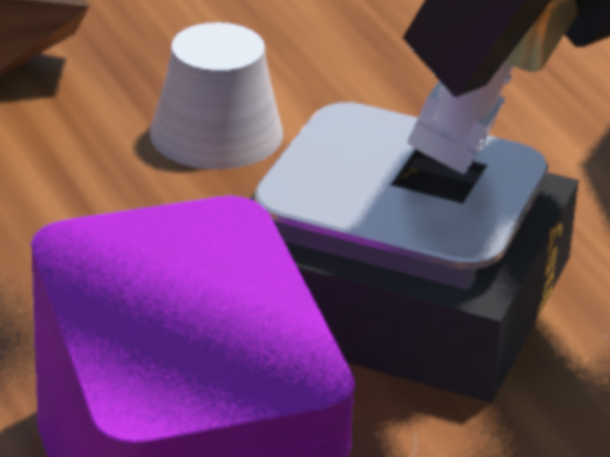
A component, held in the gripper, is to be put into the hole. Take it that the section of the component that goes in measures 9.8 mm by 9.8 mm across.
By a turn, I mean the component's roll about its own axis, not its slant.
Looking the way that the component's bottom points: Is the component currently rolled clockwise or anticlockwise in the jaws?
Anticlockwise
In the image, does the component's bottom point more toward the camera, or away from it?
Away
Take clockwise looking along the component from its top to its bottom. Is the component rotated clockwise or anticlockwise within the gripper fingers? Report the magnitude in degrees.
Anticlockwise, 22°
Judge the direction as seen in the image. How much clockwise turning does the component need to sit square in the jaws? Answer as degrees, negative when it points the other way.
22
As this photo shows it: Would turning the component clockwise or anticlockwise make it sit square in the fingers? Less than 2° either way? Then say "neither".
Clockwise
